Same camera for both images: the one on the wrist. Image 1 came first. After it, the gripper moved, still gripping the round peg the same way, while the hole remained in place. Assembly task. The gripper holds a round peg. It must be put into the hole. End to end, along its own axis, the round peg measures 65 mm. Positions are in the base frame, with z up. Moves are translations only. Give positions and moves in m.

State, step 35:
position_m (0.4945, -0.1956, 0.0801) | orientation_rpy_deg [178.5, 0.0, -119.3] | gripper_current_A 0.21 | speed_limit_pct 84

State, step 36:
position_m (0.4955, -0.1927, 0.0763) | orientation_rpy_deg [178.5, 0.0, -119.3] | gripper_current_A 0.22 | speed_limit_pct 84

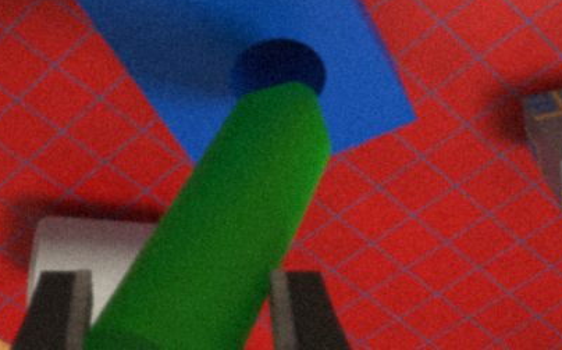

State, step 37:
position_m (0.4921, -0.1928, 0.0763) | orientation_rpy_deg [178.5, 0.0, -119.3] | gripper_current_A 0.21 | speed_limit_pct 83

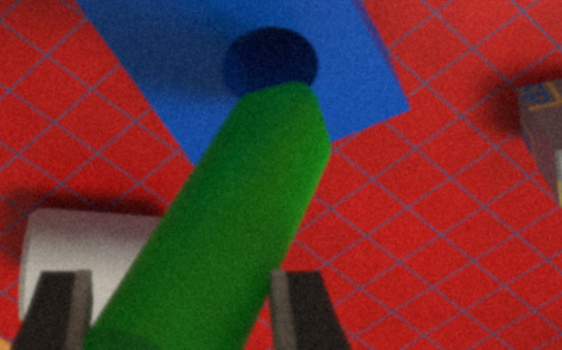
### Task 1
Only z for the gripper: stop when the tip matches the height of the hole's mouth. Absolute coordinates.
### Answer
(0.4921, -0.1928, 0.0681)
